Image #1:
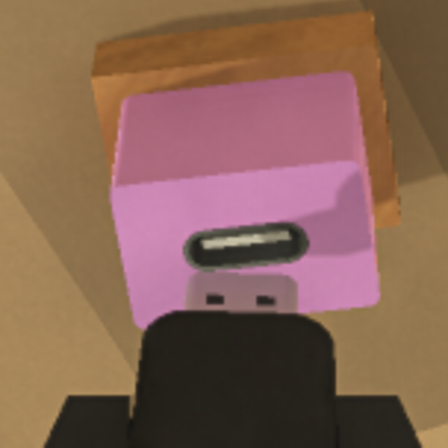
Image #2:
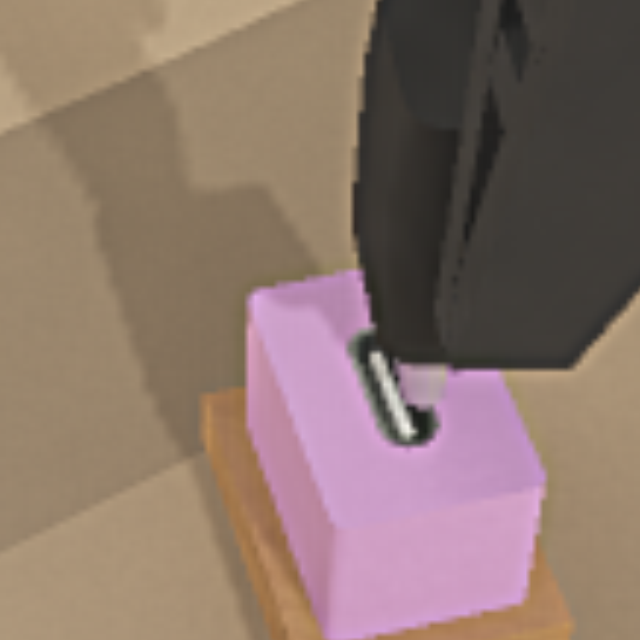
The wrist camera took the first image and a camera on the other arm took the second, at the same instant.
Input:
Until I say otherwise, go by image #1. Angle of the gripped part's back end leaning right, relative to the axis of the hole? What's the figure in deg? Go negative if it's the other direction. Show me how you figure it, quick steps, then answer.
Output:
Tip at [242, 285]
10 mm back along its center line: [236, 379]
If it were straight, that would be at [239, 378]
The difference has a component of 3.4 px left
At about 14.46 px/mm, that's 3.4 / 14.46 = 0.2 mm
Its back end leans asin(0.2 / 10) = 1° that way, so its tip points right
Answer: -1
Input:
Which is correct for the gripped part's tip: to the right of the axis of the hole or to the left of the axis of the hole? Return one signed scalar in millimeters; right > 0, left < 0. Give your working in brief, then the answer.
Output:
Tip at [242, 285], hole at [245, 246]
Gap along the axis ≈ 3.1 mm
Pushed straight in, it lands at [242, 258]
Its miss has a component of 2.6 px left
Scale that way ≈ 13.27 px/mm
Offset = 2.6 / 13.27 = 0.2 mm
Answer: -0.2
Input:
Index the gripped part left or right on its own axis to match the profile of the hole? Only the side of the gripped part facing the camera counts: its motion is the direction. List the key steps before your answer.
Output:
Across its tip, its midline runs from [187, 283] to [297, 286]
Matched to the hole, that would run from [187, 290] to [297, 279]
So it's rolled about 8° right
Answer: Left
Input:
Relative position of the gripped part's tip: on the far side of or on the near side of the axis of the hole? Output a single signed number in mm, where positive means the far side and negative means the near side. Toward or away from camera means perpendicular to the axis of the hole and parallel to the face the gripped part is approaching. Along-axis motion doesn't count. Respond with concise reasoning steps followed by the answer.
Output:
Image #1: tip at [242, 285], hole at [245, 246]
Image #2: tip at [413, 354], hole at [392, 386]
Let g be the gap along the axis, d the offset away from image #1's camera, and s the offset to the right in image #1
s ≈ -0.2 mm
In image #1 it looks 2.7 mm out along the axis: 0.6 g + 0.8 d = 2.7
In image #2 it looks 1.1 mm across the axis (right is positive): 0.98 d - 0.22 s = 1.1
Solving: g = 3.1 mm, d = 1.1 mm
Answer: 1.1
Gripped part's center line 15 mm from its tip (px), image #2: [433, 188]
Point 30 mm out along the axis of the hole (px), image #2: [426, 27]
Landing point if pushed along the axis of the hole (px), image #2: [410, 387]
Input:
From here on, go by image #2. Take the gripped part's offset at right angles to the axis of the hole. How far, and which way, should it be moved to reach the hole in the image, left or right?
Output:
1.1 mm left
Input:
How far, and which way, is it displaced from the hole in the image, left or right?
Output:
1.1 mm right
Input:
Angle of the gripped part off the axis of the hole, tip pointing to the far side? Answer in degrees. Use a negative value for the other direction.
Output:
1
